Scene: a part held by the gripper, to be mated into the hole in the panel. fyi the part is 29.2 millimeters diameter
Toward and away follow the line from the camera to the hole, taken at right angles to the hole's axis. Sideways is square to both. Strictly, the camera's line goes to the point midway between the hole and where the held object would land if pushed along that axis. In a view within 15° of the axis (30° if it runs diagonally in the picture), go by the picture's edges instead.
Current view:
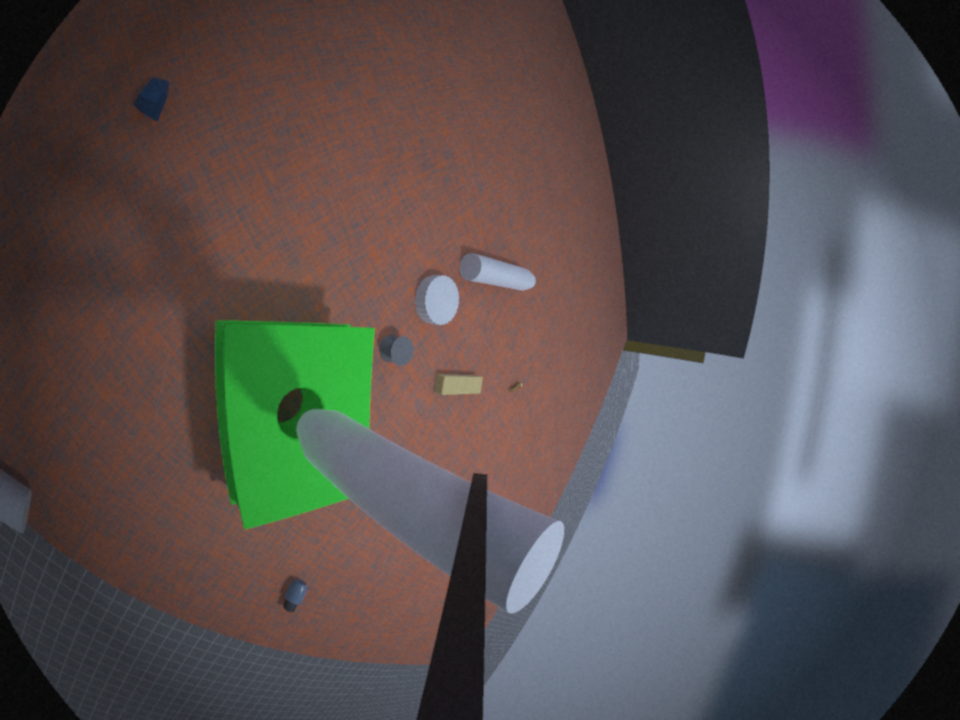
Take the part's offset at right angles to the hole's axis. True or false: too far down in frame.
True
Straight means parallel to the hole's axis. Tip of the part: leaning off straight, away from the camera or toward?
Away
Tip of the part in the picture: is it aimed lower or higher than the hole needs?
higher
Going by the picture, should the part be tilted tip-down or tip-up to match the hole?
tip-down
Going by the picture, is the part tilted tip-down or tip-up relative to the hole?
tip-up
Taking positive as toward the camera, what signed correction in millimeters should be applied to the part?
-2.5 mm
